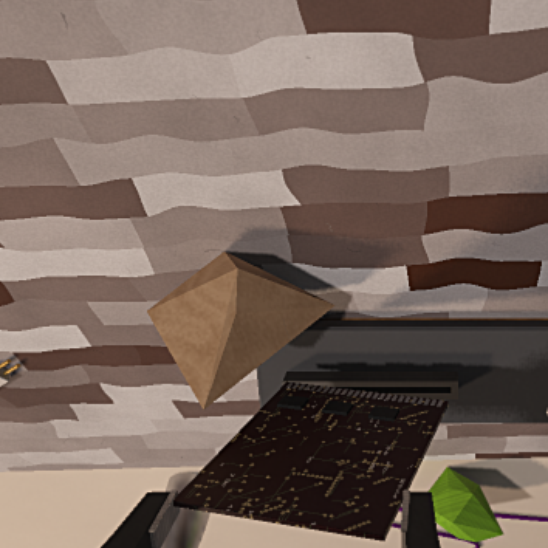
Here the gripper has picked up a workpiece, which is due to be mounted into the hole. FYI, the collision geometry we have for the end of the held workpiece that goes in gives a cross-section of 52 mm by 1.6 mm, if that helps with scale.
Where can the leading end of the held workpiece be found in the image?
[365, 393]
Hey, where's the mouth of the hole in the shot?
[370, 390]
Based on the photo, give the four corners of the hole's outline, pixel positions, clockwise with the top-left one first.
[289, 387], [451, 387], [451, 393], [289, 393]
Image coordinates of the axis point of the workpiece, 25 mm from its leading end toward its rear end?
[335, 435]
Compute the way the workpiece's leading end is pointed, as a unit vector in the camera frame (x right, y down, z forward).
[0.24, -0.31, 0.92]
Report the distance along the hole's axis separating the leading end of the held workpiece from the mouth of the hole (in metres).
0.0128
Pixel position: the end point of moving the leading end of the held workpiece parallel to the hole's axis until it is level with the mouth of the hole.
[369, 373]
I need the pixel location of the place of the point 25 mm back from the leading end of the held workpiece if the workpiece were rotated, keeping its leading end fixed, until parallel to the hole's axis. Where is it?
[356, 438]
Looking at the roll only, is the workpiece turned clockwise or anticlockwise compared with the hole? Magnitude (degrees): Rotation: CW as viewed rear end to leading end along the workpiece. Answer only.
0.0 deg
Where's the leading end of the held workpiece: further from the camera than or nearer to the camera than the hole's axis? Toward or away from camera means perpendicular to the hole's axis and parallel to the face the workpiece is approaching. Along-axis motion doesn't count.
nearer
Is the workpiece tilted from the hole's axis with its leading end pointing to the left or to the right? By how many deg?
13.6 deg right
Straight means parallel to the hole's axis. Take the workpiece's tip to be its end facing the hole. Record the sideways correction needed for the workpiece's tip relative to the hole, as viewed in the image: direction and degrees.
Left, 13.6°
